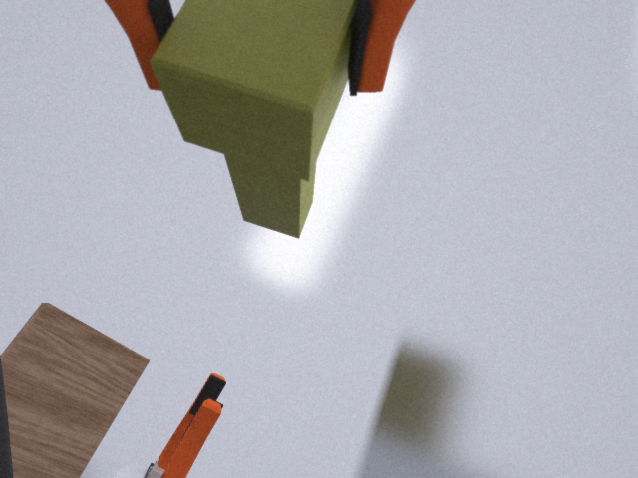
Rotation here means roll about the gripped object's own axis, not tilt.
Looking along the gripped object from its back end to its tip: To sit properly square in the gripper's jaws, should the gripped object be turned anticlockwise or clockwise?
anticlockwise
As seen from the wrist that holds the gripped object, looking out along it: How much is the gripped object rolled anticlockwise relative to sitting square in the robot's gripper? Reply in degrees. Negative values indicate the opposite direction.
-20
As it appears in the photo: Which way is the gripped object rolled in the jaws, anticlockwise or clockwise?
clockwise
